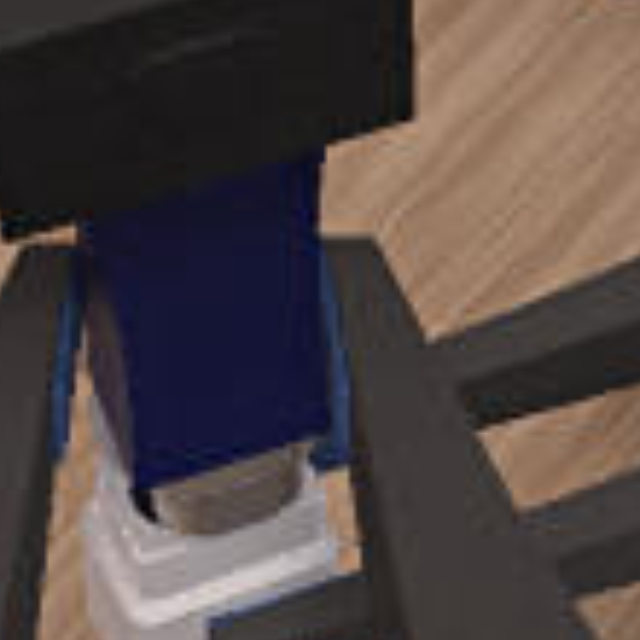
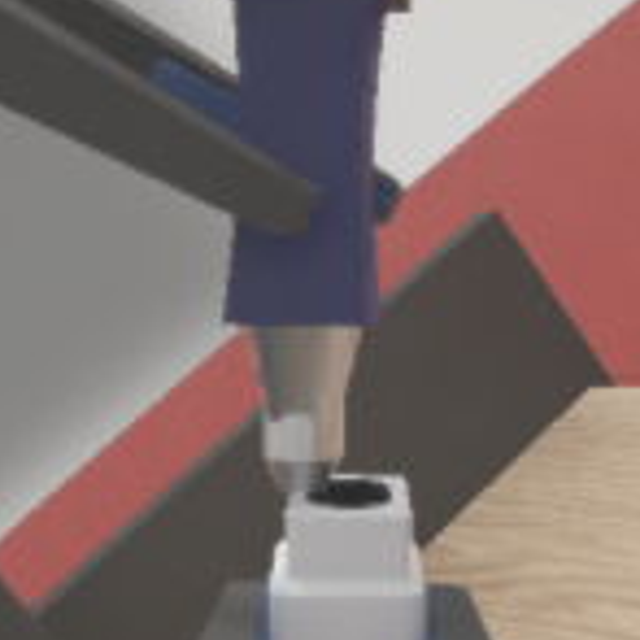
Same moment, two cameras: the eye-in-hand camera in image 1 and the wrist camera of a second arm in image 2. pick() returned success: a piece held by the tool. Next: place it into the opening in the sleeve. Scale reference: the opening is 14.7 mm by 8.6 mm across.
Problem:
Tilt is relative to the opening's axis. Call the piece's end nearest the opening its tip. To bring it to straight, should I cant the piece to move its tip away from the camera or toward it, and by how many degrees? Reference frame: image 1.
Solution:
Tip toward the camera, 2°

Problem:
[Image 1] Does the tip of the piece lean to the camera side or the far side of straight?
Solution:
It leans to the far side, by 2°.

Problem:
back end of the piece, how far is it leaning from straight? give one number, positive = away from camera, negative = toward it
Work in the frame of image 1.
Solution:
-2°

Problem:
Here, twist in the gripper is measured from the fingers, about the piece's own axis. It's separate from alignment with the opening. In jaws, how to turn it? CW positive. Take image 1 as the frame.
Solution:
+18°

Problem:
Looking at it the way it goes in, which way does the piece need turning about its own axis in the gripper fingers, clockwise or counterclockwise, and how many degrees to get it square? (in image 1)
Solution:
18° clockwise

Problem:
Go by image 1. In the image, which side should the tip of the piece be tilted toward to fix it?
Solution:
Left

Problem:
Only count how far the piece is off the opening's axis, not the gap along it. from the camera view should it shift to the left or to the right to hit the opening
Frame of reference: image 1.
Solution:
to the left

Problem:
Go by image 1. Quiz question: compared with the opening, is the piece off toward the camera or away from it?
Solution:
Toward it

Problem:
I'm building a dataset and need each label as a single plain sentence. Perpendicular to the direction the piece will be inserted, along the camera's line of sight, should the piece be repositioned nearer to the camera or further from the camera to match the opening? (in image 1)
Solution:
It should be repositioned further from the camera.

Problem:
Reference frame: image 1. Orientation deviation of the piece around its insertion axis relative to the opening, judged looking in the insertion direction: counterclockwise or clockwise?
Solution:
clockwise

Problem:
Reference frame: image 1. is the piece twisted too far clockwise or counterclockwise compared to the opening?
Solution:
clockwise
